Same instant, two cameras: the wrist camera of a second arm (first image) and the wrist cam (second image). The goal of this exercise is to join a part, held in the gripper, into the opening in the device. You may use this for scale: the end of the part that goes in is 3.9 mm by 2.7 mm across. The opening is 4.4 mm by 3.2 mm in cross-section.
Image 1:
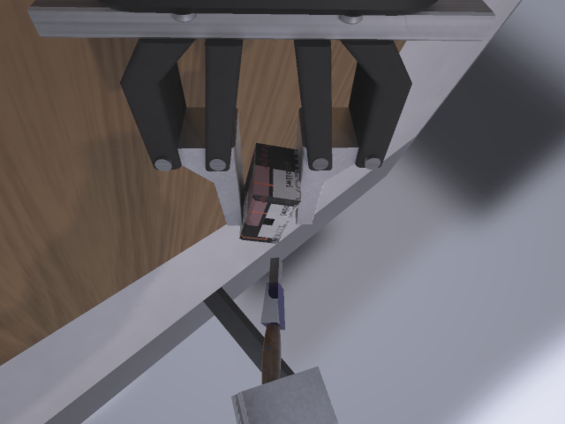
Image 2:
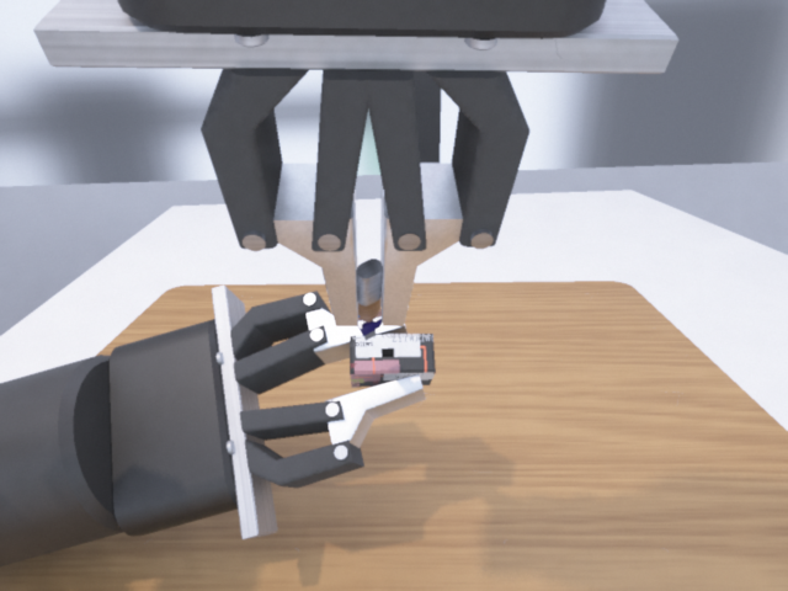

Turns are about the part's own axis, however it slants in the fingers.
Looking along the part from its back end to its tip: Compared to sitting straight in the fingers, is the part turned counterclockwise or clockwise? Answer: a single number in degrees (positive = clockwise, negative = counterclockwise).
-28
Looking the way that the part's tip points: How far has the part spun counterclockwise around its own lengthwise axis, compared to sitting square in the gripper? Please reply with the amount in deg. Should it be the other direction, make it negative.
+28
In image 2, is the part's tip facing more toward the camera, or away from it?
away
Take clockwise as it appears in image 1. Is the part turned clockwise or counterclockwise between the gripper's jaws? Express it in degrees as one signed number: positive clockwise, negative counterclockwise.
-28
